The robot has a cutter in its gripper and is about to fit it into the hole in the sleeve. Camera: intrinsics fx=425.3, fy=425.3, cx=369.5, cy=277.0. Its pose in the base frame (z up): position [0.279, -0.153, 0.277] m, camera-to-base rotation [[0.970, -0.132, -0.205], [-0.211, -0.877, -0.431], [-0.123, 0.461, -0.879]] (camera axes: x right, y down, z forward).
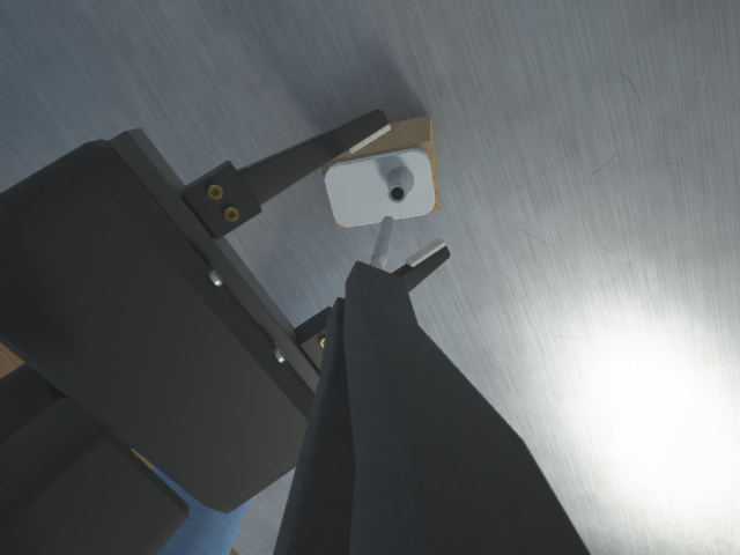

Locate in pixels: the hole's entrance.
(397, 193)
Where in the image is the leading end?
(388, 221)
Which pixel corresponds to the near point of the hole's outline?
(398, 187)
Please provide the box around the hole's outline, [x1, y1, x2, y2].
[390, 187, 404, 200]
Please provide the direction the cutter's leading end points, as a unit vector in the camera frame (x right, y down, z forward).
[0.13, -0.47, 0.88]
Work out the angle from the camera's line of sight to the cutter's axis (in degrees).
21
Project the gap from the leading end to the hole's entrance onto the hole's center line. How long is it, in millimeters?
30 mm
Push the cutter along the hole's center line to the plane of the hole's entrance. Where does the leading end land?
(395, 195)
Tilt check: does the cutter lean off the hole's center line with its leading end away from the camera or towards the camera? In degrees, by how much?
0°
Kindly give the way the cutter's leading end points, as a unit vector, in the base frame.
[0.00, 0.01, -1.00]
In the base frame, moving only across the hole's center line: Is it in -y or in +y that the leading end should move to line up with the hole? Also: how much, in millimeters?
0 mm
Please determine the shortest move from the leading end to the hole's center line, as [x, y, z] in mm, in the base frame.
[1.0, 0.4, 0.0]
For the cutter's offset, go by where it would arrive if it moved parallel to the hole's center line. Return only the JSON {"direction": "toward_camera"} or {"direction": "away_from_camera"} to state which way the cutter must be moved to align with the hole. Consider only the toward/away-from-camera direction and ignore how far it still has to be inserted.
{"direction": "toward_camera"}
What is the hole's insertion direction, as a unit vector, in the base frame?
[0.00, 0.00, -1.00]
